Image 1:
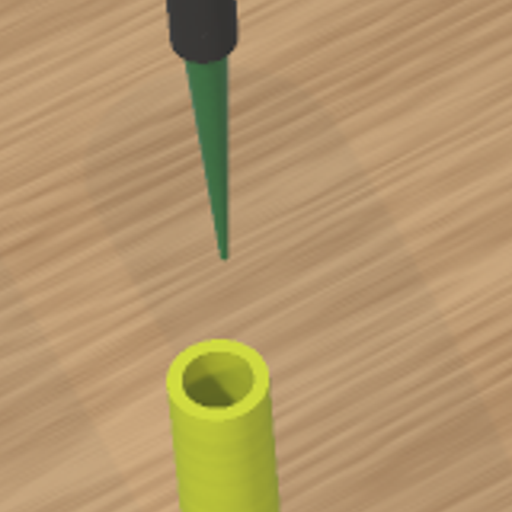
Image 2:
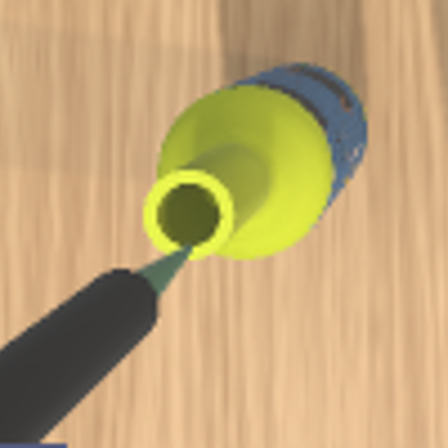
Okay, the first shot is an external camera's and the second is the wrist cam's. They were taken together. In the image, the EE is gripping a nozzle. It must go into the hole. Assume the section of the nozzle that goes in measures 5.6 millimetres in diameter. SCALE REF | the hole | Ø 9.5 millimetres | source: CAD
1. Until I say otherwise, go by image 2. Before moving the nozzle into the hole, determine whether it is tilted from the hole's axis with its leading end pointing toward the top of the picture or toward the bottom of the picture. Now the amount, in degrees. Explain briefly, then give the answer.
Leading end at (188, 248)
50 mm back along its center line: (101, 323)
If it were straight, that would be at (101, 323)
The difference has a component of 0.0 px toward the bottom of the picture
At about 9.66 px/mm, that's 0.0 / 9.66 = 0.0 mm
Its back end leans asin(0.0 / 50) = 0° that way
So: 0 deg

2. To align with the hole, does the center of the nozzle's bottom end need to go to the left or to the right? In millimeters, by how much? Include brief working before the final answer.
Leading end at (188, 248), hole at (188, 215)
Gap along the axis ≈ 30.6 mm
Pushed straight in, it lands at (225, 217)
Its miss has a component of 37.0 px to the right
Scale that way ≈ 6.75 px/mm
Offset = 37.0 / 6.75 = 5.5 mm
So: 5.5 mm left

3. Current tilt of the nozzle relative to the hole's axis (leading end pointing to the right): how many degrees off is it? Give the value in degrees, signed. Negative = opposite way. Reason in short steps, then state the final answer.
Leading end at (188, 248)
50 mm back along its center line: (101, 323)
If it were straight, that would be at (101, 323)
The difference has a component of 0.0 px to the left
At about 9.76 px/mm, that's 0.0 / 9.76 = 0.0 mm
Its back end leans asin(0.0 / 50) = 0° that way
So: 0
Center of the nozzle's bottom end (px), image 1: (224, 256)
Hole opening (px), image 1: (217, 379)
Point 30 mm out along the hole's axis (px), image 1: (203, 231)
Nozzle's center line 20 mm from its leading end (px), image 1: (214, 152)
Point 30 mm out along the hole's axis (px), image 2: (147, 245)
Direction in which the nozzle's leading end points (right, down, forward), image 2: [-0.02, -0.04, 1.00]
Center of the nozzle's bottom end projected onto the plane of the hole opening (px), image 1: (238, 408)
